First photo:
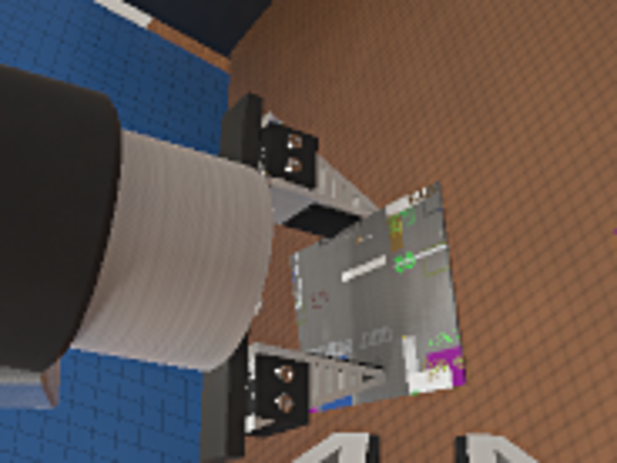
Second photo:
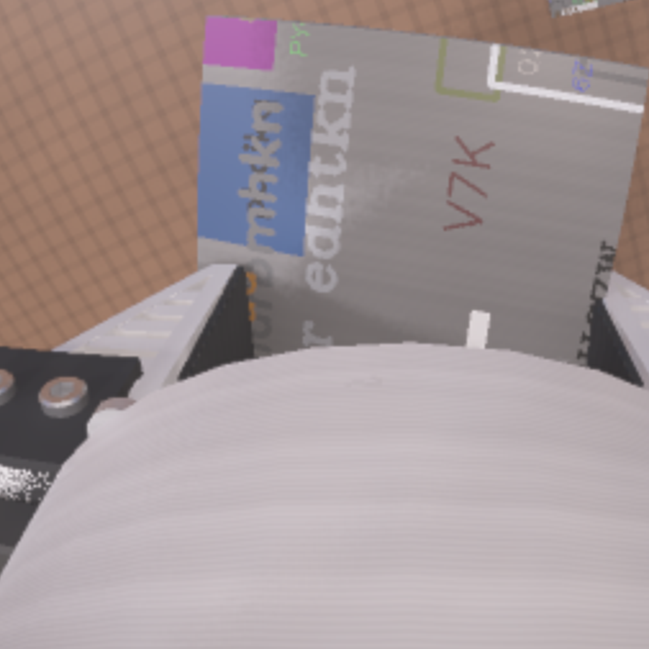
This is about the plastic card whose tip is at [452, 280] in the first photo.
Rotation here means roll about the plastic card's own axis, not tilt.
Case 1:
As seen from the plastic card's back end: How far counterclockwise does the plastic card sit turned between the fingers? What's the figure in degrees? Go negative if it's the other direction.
-12
